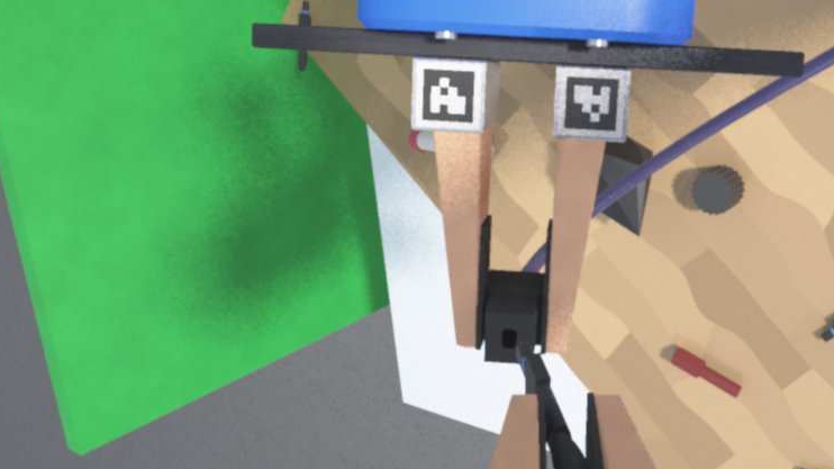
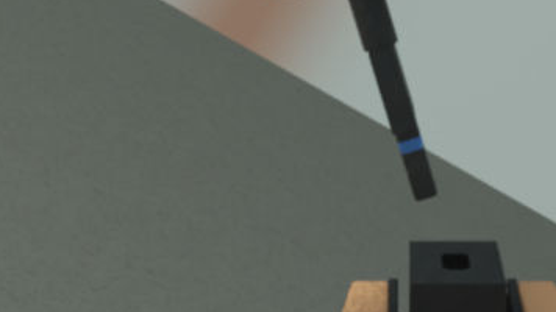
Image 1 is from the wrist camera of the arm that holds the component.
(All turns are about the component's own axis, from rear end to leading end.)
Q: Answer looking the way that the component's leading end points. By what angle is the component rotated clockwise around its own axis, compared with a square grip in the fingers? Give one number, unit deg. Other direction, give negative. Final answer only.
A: 0
